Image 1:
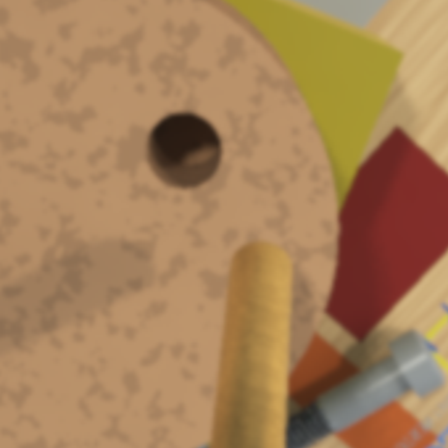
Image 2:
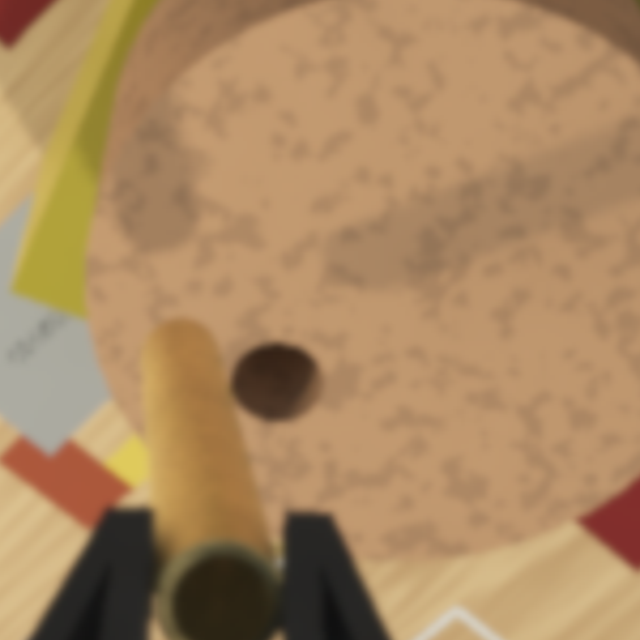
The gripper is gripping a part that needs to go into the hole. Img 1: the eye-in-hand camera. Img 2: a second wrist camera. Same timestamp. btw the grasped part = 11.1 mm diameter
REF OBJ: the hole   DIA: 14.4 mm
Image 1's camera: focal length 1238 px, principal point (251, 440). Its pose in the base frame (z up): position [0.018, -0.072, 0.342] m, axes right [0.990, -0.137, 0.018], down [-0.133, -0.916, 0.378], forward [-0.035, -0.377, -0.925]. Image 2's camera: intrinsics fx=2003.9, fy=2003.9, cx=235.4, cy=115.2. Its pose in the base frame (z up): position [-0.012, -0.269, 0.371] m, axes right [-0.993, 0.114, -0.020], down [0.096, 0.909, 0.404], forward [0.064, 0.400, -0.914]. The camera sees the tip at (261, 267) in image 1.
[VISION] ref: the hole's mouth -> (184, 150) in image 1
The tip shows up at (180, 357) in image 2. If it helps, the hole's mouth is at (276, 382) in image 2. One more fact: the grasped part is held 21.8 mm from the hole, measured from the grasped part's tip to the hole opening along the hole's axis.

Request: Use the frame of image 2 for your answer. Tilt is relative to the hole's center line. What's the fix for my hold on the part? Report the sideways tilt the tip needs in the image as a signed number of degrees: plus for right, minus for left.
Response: 4°
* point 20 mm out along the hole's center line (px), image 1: (180, 169)

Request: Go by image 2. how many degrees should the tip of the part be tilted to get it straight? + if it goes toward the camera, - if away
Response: +20°

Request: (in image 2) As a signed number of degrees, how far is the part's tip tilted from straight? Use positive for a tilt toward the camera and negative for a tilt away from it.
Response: -20°

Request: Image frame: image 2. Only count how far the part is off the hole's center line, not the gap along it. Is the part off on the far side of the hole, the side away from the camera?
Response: No

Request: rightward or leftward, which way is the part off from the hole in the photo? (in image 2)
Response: leftward

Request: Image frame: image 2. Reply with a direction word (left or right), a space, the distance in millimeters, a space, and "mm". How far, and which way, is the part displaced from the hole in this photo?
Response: left 14 mm
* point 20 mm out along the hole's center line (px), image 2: (276, 455)
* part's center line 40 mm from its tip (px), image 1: (249, 417)
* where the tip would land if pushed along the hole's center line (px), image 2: (187, 282)
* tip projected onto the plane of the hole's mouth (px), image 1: (258, 239)
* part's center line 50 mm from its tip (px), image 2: (193, 437)

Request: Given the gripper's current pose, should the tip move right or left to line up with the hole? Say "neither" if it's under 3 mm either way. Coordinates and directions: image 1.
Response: left
